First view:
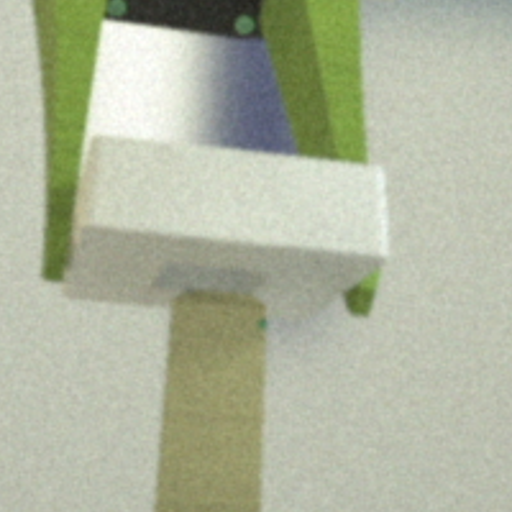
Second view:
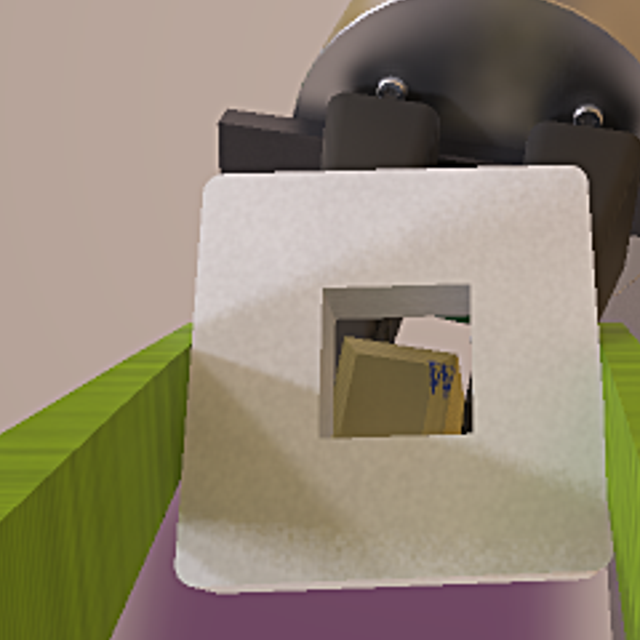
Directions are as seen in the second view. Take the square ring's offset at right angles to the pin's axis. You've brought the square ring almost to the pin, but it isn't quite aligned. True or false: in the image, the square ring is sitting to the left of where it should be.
False

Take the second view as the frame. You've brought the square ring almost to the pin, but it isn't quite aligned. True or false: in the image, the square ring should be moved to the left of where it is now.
True

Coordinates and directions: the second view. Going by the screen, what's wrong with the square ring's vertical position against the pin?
It's high

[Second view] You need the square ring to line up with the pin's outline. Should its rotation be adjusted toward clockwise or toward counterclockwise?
It should be adjusted toward clockwise.

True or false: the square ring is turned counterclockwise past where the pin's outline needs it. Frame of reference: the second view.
True

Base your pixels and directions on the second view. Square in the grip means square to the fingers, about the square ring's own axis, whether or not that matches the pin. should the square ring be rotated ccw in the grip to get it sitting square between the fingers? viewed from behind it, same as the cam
no
